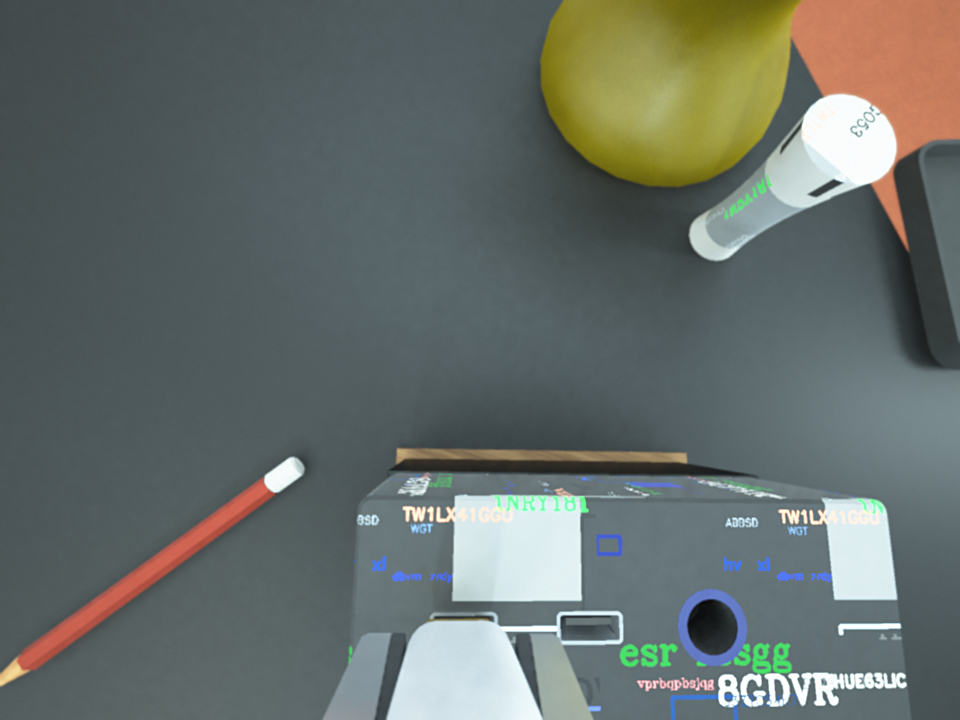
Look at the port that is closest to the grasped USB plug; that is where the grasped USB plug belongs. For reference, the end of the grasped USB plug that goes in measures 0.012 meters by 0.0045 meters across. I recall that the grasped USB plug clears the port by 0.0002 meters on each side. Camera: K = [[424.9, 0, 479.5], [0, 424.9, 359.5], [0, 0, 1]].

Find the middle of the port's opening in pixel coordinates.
(463, 628)

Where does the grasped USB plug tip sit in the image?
(458, 631)

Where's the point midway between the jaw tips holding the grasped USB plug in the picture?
(461, 641)

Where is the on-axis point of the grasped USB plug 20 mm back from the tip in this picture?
(460, 670)

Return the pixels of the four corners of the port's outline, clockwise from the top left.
(433, 615), (494, 615), (494, 641), (432, 642)

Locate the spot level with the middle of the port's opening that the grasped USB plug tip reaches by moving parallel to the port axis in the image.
(457, 624)

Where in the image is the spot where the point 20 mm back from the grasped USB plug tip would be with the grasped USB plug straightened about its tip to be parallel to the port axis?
(458, 696)

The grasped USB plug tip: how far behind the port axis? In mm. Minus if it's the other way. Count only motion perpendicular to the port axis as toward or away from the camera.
-1

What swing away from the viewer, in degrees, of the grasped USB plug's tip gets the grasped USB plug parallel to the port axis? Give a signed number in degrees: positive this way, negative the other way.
-10

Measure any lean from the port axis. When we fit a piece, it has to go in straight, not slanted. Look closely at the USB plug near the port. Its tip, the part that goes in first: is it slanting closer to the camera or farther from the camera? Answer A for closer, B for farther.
B

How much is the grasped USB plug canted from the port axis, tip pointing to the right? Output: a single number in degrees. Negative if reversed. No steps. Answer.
-1
